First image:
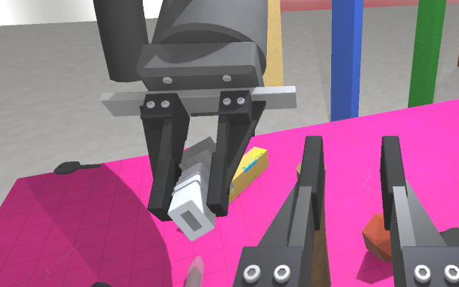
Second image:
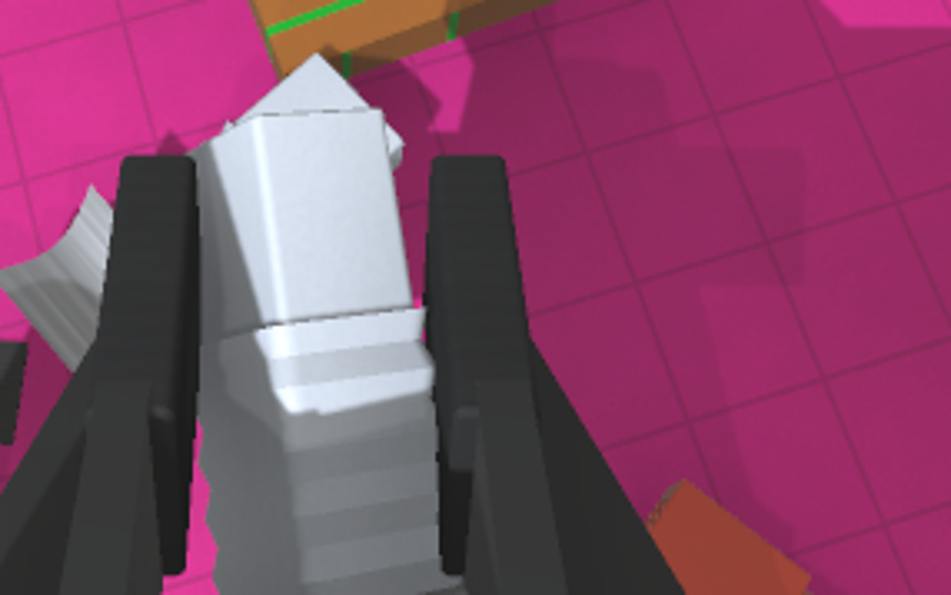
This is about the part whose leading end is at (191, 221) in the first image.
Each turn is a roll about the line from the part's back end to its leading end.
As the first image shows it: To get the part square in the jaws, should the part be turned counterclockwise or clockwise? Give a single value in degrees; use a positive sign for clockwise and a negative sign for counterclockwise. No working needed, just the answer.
25
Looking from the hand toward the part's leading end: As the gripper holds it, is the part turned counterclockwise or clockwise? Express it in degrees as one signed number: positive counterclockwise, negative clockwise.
-25
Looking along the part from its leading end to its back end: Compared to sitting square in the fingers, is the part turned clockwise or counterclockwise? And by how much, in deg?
counterclockwise, 25 degrees
